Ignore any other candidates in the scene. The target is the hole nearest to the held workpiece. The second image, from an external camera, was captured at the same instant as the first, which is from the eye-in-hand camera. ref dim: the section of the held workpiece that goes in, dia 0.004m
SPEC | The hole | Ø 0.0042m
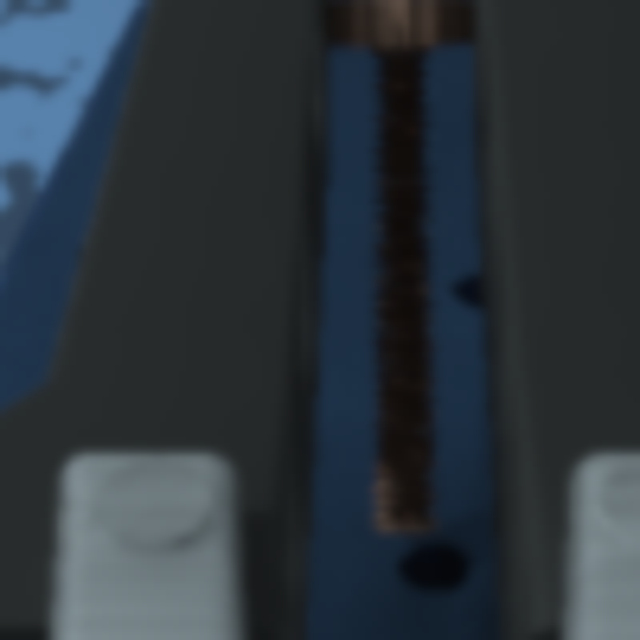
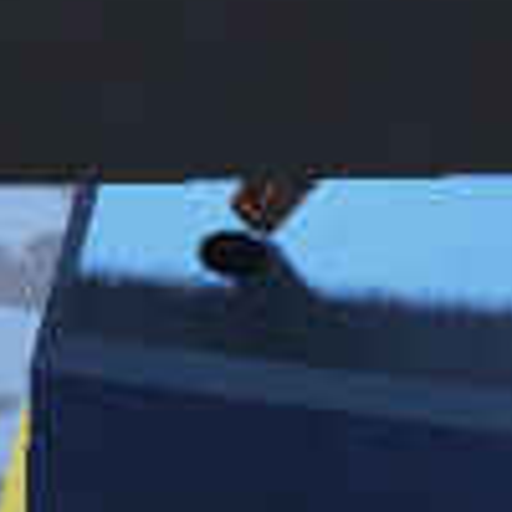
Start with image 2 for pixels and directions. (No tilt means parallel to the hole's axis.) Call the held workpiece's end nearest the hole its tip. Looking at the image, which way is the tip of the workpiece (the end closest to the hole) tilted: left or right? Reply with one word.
left
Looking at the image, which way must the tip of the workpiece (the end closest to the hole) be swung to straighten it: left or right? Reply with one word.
right
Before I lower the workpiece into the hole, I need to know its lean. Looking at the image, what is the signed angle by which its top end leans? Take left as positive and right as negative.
-31°
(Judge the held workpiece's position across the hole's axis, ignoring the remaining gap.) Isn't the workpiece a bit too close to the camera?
No
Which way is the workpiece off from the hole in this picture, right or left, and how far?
Right, 1.0 mm
